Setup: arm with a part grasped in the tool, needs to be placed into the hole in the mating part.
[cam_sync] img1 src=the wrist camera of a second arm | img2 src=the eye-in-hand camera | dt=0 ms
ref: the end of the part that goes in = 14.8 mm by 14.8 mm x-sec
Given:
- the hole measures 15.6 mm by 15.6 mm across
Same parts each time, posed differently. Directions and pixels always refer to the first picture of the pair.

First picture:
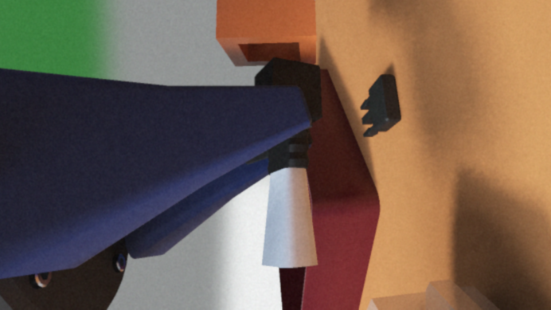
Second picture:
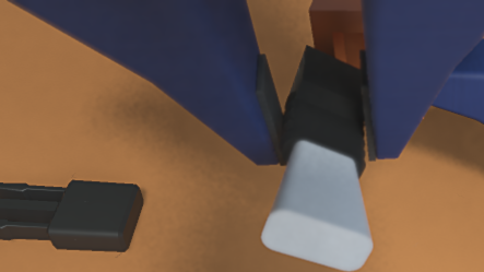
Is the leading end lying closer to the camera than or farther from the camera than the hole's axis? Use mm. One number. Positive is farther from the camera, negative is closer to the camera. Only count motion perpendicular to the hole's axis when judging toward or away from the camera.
9.8
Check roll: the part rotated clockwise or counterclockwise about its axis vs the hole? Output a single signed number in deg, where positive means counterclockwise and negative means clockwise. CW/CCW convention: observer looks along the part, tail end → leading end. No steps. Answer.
-27.9
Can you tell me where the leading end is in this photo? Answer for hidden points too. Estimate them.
[286, 70]
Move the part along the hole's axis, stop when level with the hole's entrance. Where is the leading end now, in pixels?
[286, 63]
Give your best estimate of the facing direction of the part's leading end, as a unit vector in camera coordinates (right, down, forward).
[-0.05, -0.93, 0.36]

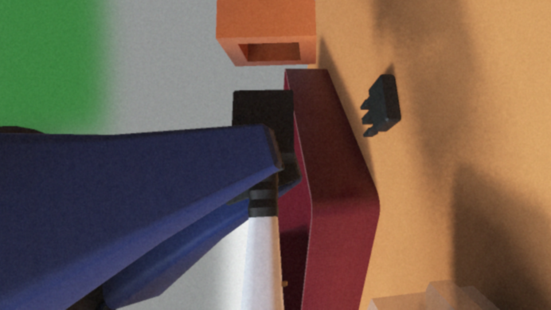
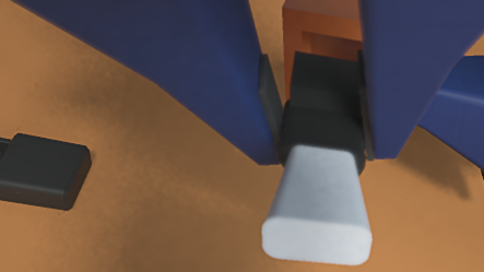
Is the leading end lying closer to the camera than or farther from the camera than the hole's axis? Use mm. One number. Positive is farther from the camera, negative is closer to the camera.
0.0
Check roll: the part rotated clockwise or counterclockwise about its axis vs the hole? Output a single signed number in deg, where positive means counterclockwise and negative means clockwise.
-3.4
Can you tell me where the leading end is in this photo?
[265, 98]
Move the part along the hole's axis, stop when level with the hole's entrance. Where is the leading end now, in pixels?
[265, 52]
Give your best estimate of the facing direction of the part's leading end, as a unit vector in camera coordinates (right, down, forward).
[-0.05, -0.93, 0.36]
